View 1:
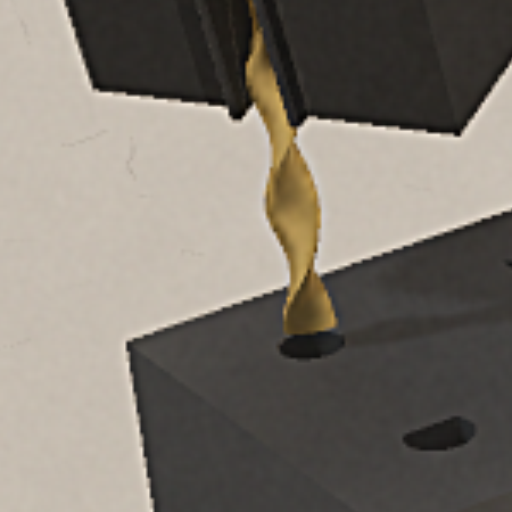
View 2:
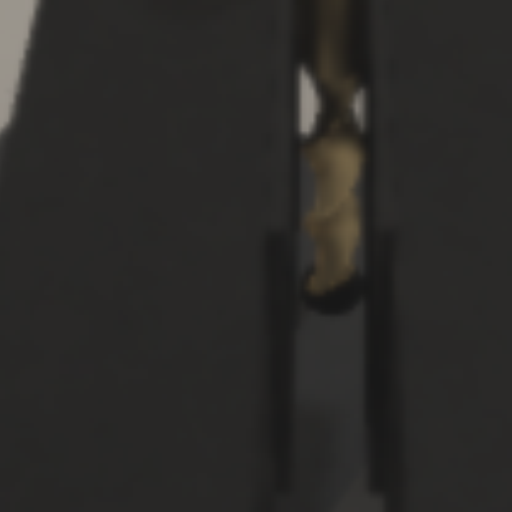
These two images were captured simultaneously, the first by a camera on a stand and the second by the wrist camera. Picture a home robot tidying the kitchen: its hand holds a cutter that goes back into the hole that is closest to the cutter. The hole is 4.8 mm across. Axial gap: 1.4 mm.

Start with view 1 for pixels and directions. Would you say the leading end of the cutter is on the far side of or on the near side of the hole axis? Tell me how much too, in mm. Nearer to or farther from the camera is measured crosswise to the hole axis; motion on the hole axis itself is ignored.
0 mm
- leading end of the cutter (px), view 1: (309, 327)
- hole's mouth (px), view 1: (311, 343)
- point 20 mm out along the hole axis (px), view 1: (275, 92)
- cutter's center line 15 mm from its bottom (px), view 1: (282, 140)
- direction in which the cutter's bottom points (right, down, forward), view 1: [0.05, 0.85, 0.53]
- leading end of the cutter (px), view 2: (330, 277)
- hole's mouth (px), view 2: (331, 286)
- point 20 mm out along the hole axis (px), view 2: (332, 145)
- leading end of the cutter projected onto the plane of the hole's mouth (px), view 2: (330, 285)
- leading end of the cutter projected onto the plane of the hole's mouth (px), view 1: (312, 344)
